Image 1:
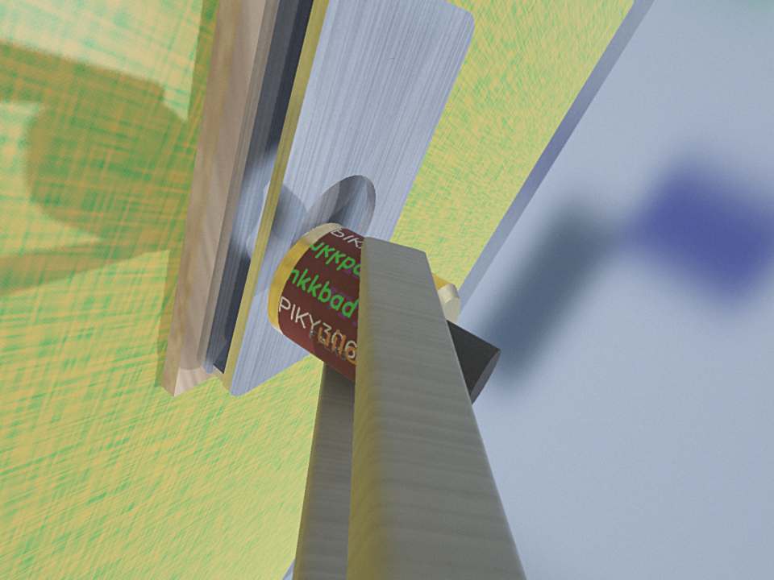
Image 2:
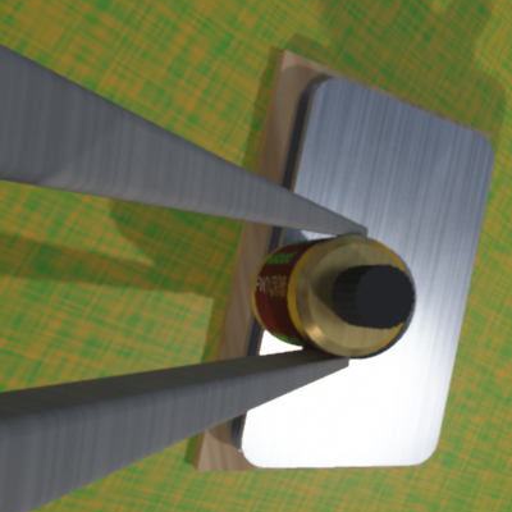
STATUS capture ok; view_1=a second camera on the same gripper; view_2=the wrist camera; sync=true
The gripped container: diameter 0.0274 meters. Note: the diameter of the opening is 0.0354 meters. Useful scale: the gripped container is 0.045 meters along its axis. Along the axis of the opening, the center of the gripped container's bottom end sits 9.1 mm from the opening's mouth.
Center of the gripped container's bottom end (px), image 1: [305, 275]
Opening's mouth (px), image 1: [333, 235]
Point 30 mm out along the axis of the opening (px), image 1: [424, 296]
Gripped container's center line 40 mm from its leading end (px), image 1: [459, 366]
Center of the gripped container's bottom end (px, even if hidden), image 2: [303, 294]
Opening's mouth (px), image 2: [363, 301]
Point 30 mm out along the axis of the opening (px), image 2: [414, 315]
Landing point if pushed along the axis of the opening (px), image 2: [291, 290]
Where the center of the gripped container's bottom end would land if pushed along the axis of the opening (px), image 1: [277, 254]
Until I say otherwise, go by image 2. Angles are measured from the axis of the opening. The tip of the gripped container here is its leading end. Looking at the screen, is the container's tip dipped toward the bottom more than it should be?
Yes
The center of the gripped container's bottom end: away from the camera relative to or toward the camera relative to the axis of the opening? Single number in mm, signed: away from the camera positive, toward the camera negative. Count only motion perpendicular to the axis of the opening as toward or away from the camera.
-21.1
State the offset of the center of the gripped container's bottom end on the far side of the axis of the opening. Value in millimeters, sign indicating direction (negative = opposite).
-21.1
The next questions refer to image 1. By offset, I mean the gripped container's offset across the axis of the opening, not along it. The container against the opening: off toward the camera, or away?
toward the camera
